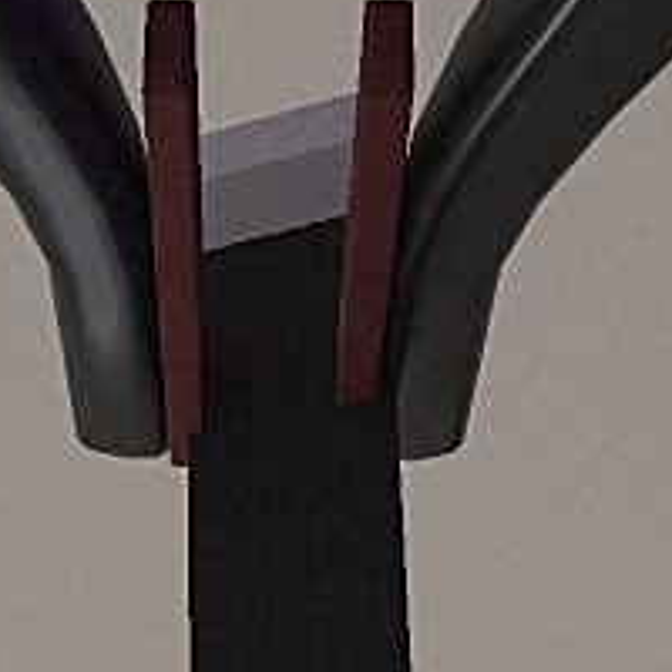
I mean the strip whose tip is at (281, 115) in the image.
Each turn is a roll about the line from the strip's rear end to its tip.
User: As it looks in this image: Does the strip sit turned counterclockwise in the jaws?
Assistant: yes
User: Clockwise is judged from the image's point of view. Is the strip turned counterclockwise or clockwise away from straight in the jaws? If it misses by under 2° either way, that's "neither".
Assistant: counterclockwise
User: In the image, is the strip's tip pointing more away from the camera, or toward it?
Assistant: away
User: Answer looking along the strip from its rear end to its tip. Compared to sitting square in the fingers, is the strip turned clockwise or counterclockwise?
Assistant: counterclockwise
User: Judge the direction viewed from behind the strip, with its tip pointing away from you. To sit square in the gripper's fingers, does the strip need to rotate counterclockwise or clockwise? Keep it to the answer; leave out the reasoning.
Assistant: clockwise
